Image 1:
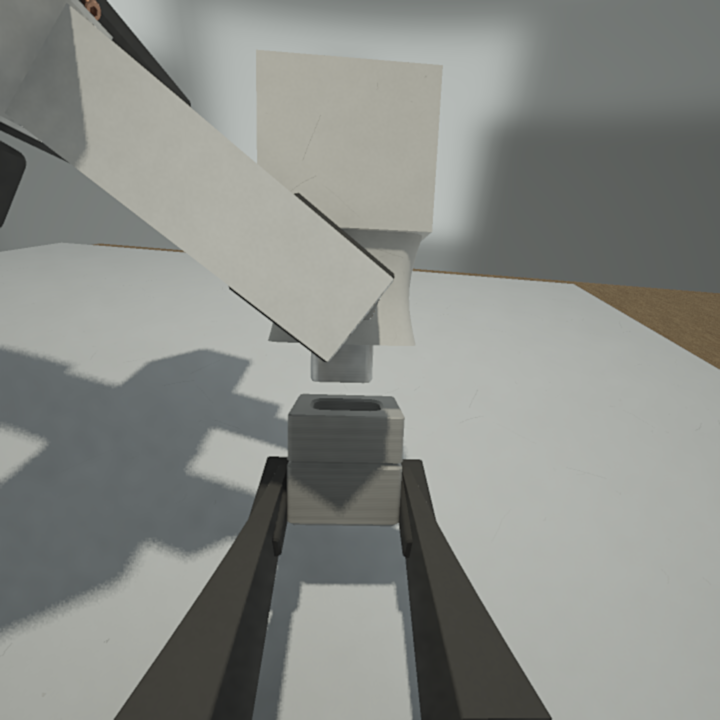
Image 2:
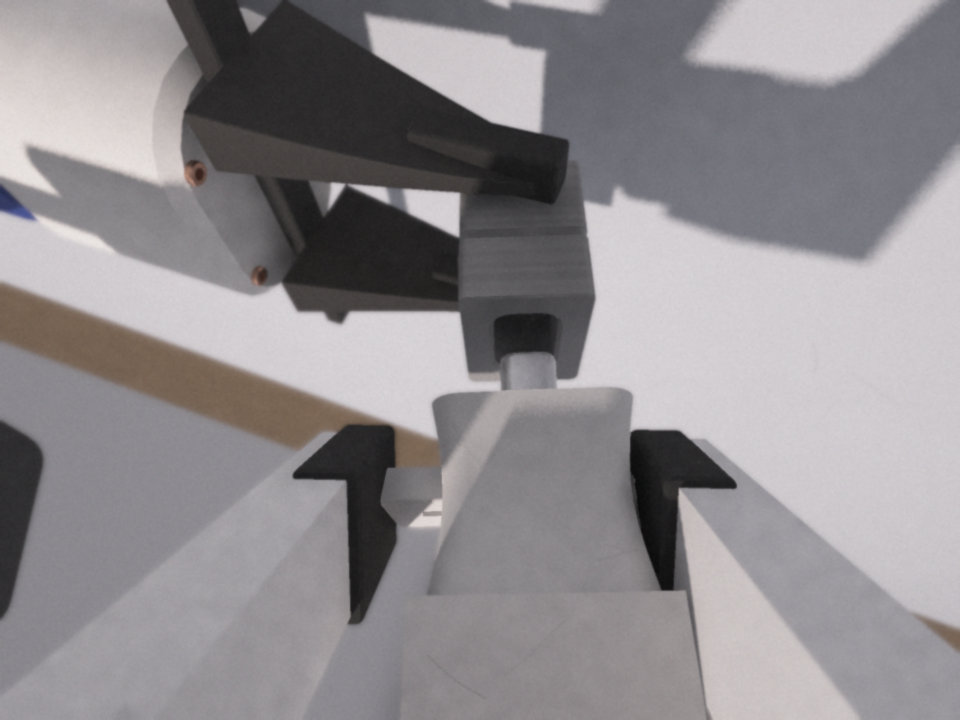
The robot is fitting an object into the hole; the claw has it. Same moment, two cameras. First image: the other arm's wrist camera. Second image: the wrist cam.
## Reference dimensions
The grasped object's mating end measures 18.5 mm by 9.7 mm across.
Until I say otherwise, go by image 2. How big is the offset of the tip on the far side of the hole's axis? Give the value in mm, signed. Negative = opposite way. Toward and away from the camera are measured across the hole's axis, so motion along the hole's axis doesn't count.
-1.9
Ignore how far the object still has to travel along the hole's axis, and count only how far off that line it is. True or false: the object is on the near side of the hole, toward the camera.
True
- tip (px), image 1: [341, 379]
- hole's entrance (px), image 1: [347, 404]
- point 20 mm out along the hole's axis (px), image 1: [349, 339]
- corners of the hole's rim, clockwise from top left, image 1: [315, 398], [378, 399], [382, 410], [310, 408]
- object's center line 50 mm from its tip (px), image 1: [346, 207]
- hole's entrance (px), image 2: [524, 344]
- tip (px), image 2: [527, 375]
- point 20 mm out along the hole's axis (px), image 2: [530, 441]
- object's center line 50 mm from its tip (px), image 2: [543, 682]
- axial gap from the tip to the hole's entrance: 7.7 mm
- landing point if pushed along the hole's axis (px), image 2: [525, 339]
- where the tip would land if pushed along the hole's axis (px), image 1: [340, 403]
